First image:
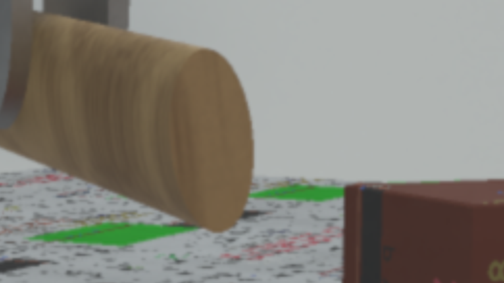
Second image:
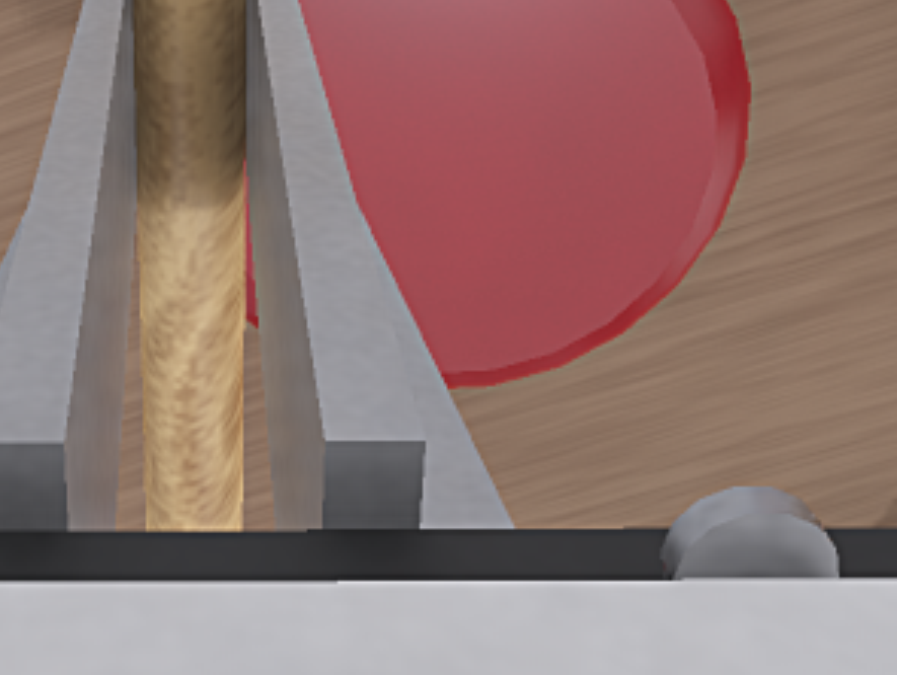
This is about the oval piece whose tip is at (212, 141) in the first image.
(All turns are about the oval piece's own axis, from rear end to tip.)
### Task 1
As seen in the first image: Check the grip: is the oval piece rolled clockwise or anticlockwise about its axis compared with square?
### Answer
Anticlockwise
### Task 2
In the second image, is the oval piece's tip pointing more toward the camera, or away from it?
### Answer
Away
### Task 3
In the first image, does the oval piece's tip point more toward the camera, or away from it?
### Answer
Toward
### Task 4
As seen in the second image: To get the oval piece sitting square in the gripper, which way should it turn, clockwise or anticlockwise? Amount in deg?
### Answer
9 degrees anticlockwise
